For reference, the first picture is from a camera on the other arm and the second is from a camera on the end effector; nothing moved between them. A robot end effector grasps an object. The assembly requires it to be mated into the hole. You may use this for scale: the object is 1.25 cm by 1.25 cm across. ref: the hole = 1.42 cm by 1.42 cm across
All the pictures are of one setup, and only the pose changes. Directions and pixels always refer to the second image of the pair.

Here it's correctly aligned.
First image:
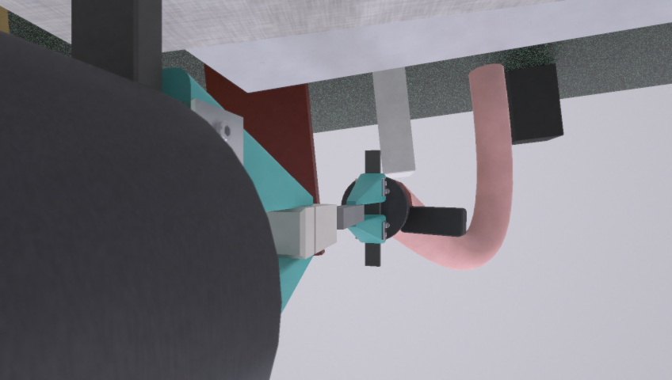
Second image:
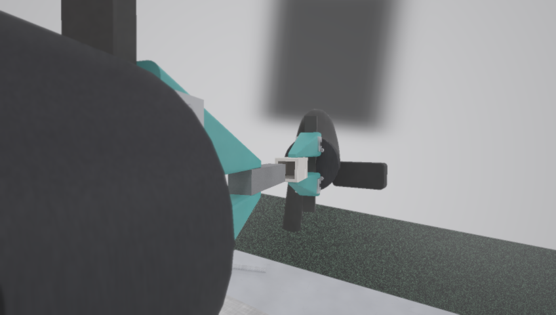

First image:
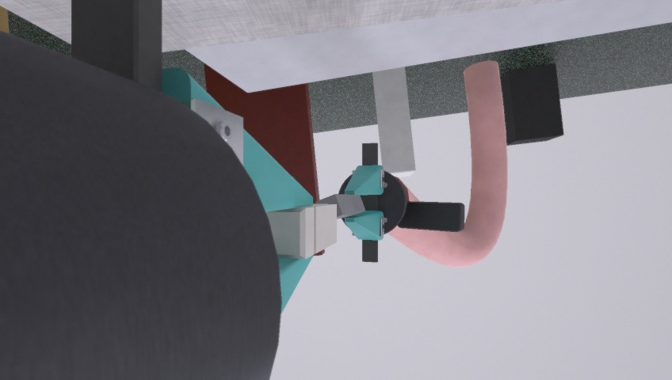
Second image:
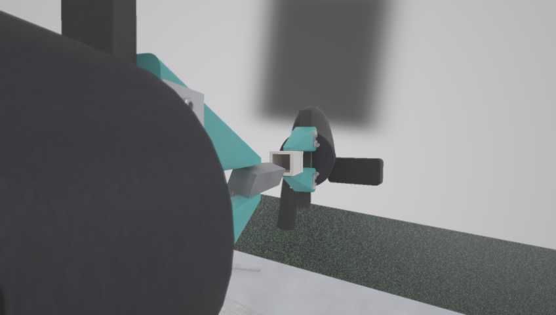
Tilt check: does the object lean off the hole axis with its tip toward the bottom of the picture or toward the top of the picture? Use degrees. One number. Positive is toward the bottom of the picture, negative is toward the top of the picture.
+1
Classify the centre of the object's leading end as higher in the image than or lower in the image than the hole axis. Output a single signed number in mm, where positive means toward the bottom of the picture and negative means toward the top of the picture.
+6.7
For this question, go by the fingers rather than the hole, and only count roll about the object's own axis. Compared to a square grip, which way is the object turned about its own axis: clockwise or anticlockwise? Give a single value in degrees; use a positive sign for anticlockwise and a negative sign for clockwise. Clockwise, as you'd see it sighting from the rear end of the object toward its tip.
-21
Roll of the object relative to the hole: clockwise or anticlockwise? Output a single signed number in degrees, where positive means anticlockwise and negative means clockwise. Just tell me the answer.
-21
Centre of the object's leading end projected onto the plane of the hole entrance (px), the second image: [280, 171]
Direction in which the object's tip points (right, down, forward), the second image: [0.25, -0.01, 0.97]

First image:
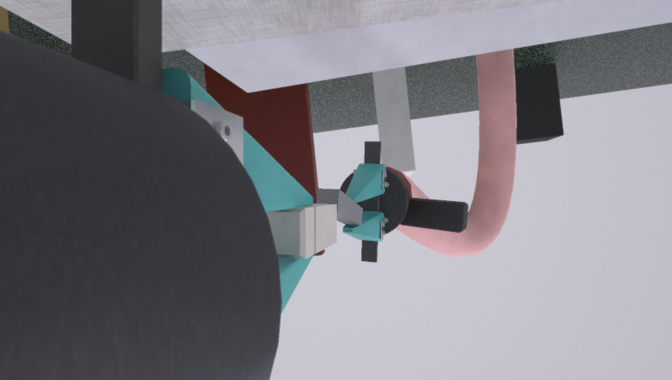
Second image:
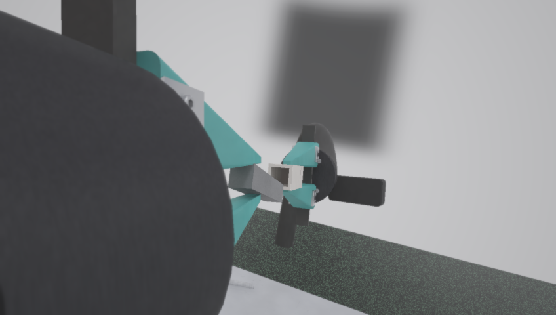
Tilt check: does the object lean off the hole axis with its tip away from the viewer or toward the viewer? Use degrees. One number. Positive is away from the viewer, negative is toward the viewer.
+4
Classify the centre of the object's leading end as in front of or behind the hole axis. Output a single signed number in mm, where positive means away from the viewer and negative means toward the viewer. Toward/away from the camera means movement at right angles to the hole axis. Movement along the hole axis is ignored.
+2.2
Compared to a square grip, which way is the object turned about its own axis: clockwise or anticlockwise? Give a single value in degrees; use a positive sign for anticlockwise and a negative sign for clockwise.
0
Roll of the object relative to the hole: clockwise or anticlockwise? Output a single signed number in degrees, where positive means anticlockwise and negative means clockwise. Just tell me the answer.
+2
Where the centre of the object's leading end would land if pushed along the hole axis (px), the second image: [279, 191]
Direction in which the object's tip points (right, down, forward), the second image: [0.24, 0.25, 0.94]
